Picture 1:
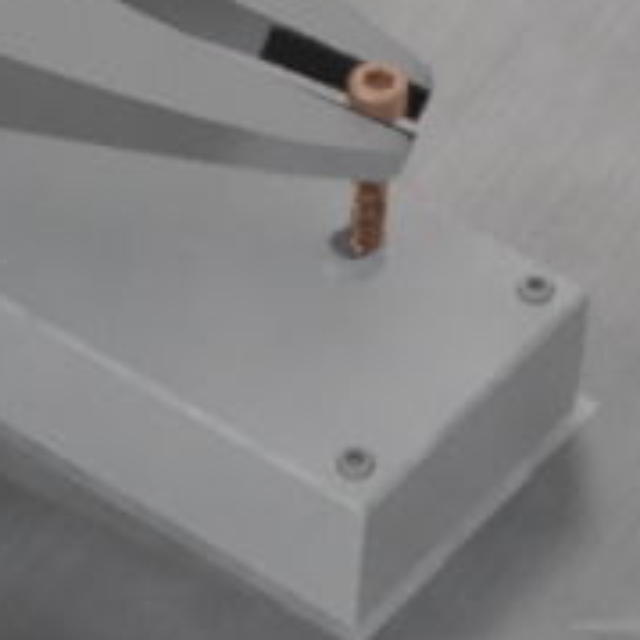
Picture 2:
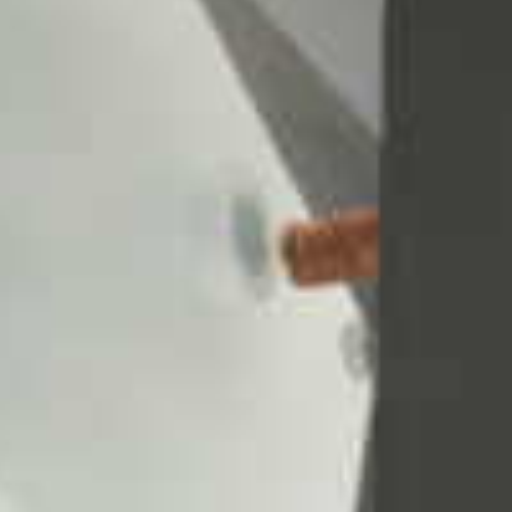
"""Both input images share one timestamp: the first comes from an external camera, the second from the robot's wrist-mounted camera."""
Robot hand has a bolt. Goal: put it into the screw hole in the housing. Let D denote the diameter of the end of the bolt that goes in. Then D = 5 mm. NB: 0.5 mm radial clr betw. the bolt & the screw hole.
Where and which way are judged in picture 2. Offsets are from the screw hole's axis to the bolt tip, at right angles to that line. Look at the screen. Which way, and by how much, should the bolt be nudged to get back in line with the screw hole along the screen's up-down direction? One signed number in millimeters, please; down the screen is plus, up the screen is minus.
-2.1 mm
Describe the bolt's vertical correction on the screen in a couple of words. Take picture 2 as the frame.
Move it up
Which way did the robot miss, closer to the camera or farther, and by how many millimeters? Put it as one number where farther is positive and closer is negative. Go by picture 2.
+1.4 mm
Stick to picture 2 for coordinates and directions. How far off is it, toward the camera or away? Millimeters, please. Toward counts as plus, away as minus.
-1.4 mm
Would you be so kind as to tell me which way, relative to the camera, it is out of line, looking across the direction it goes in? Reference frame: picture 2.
Away from the camera
